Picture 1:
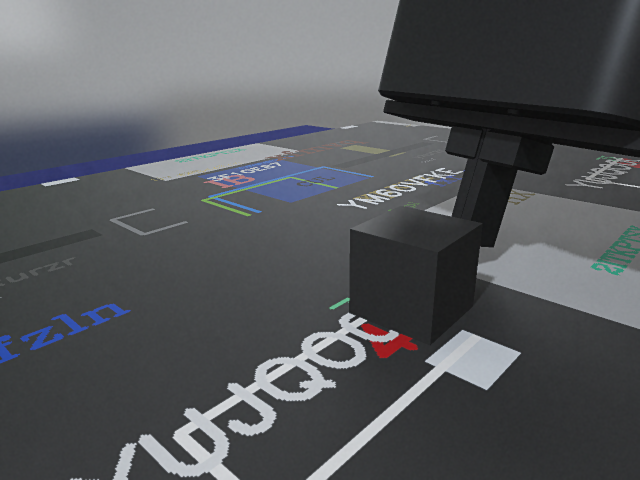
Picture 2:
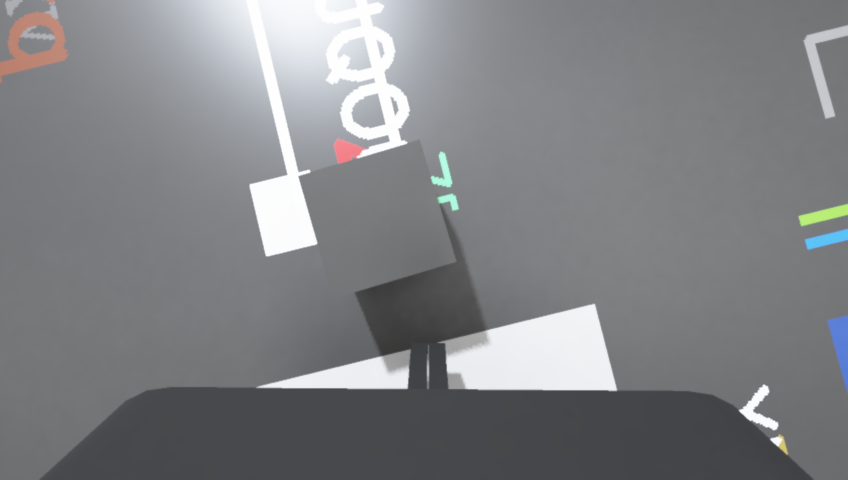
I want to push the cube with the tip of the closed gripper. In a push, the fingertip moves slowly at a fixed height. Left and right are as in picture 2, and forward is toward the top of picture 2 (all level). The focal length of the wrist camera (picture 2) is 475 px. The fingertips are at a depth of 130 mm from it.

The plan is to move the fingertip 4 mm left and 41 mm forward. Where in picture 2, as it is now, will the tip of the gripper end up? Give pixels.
[413, 225]

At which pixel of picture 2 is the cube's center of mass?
[382, 223]

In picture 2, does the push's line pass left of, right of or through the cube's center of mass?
Right of it

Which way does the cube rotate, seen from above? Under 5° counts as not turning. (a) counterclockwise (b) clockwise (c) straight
a
